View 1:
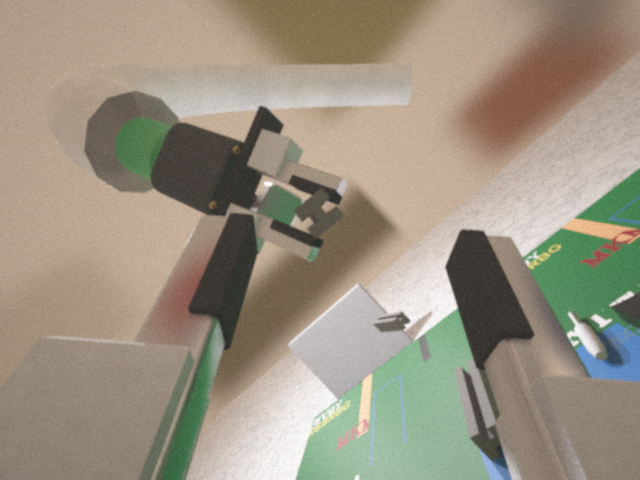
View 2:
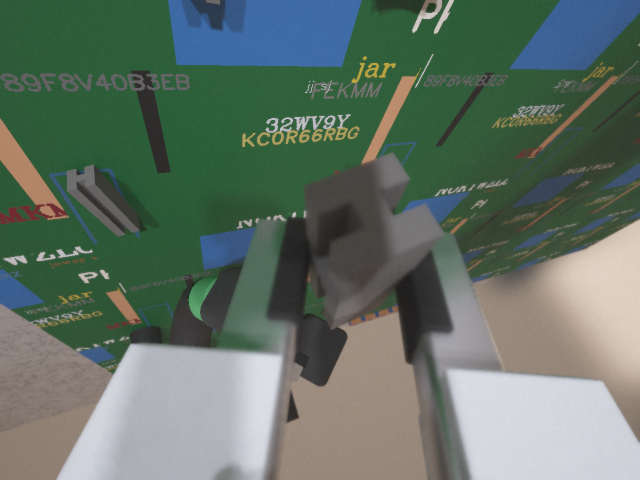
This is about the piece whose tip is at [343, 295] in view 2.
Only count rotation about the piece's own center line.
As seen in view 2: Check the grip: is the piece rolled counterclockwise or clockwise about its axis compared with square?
Counterclockwise
